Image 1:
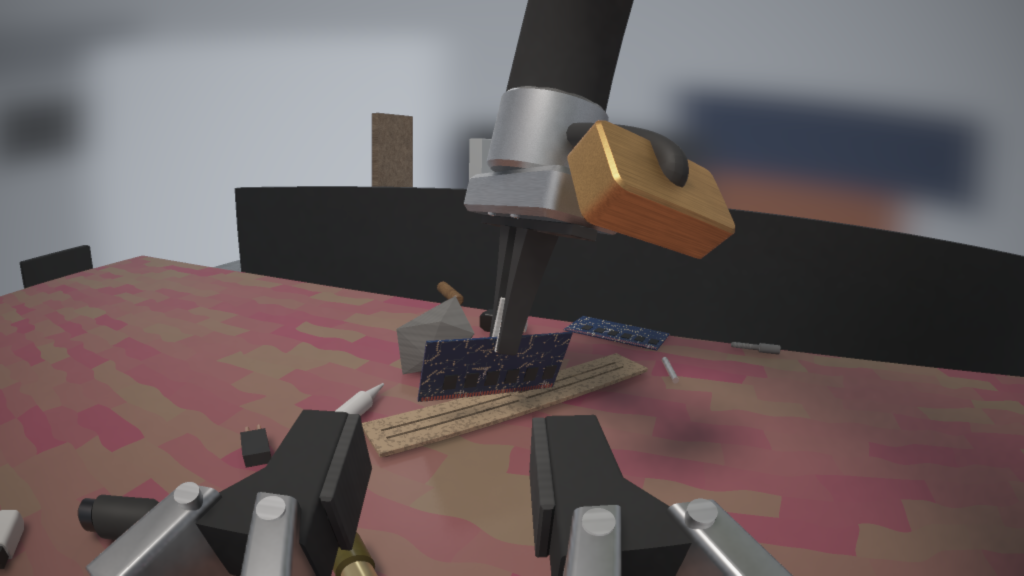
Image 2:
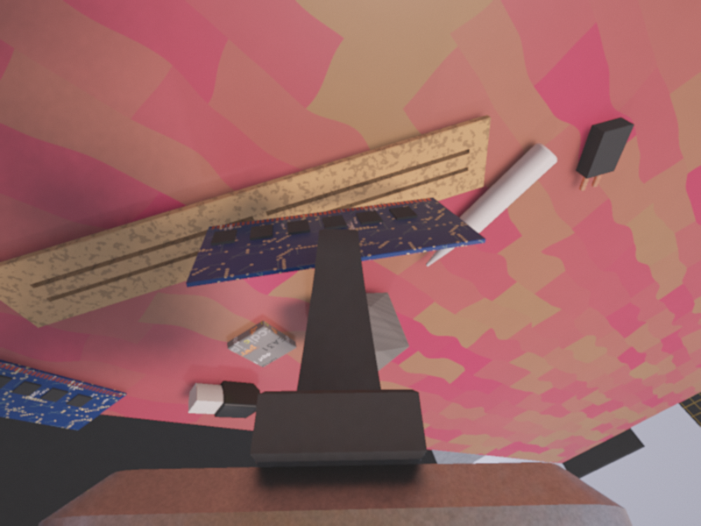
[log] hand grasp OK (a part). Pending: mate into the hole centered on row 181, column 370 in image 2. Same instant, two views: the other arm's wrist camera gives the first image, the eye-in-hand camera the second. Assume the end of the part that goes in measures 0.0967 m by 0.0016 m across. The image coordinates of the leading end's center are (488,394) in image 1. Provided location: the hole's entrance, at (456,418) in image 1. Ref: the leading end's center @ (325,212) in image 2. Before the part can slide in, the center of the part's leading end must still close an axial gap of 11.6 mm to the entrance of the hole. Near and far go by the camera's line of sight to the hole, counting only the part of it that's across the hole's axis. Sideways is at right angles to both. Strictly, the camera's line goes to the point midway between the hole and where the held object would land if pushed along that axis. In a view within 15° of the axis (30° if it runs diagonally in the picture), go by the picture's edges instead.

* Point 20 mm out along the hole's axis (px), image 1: (456,391)
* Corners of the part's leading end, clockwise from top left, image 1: (421,400), (548,386), (549,387), (421,402)
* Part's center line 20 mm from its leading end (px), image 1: (494,371)
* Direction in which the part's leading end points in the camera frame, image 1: [-0.22, 0.84, 0.49]
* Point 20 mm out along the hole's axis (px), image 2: (384,207)
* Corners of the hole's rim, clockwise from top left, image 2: (269,210), (466,149), (466,154), (271,214)
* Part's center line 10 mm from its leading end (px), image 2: (328,220)
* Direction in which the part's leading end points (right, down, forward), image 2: [-0.18, -0.44, 0.88]
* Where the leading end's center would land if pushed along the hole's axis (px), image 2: (319,197)
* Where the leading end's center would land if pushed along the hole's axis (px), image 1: (488,409)

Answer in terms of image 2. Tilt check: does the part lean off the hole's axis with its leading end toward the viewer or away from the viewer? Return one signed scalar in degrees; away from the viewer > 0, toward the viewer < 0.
+18

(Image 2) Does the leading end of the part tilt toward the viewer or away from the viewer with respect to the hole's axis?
Away

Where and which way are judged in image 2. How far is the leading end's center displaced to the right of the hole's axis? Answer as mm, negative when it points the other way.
-23.7

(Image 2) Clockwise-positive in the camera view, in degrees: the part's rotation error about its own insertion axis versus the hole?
9°
